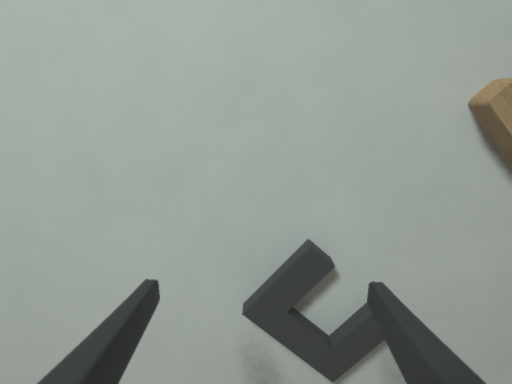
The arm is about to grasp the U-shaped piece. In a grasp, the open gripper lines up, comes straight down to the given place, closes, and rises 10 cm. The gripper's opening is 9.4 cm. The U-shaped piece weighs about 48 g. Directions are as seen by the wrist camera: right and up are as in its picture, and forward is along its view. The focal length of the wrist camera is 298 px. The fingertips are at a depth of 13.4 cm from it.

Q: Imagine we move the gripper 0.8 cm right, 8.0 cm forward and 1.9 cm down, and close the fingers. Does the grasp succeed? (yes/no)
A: yes

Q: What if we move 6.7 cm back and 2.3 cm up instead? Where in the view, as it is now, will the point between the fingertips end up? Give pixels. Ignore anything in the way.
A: (269, 289)

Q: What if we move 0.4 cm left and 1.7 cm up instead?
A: (254, 253)

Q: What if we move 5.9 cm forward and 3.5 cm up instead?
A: (260, 206)

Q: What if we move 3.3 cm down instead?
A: (262, 363)

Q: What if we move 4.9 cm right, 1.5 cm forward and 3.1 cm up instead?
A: (359, 219)

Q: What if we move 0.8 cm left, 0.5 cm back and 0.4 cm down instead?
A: (244, 304)

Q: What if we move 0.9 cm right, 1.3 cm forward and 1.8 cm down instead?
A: (281, 318)
